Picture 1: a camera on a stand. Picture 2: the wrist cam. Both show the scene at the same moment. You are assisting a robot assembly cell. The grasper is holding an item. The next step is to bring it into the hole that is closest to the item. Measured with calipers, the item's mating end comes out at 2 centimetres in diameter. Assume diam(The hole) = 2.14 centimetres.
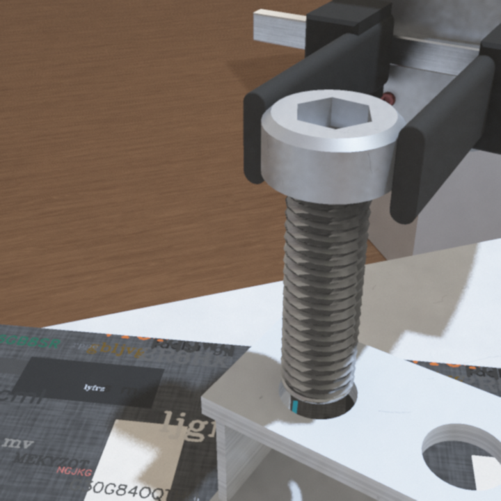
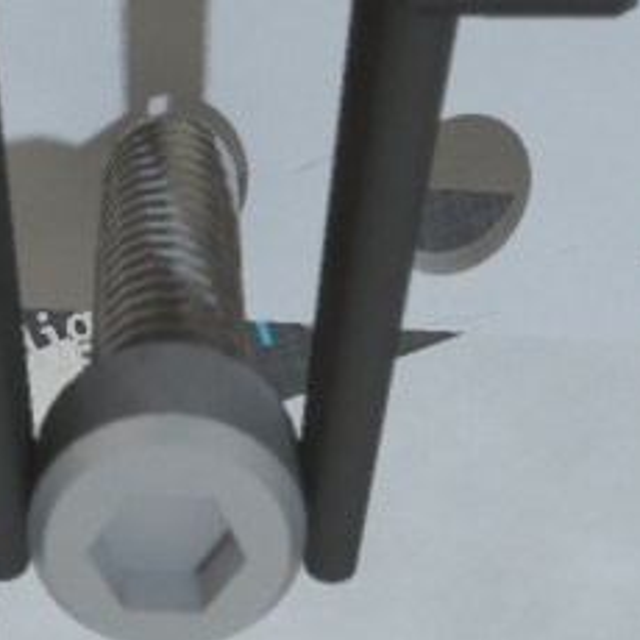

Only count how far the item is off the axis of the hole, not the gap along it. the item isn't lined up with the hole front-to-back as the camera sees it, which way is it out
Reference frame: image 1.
back, away from the camera
